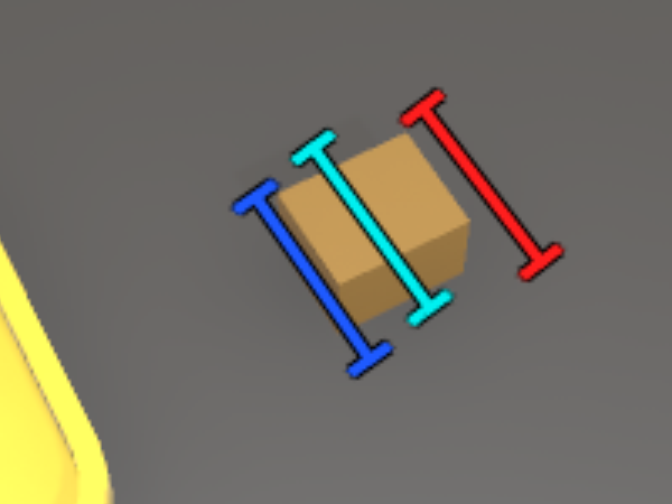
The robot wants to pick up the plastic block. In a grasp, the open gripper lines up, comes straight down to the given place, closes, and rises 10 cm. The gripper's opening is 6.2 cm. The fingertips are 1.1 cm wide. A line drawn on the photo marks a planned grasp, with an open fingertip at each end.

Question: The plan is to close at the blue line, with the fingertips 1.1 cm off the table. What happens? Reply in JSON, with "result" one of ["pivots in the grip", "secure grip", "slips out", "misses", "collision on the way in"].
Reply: {"result": "secure grip"}
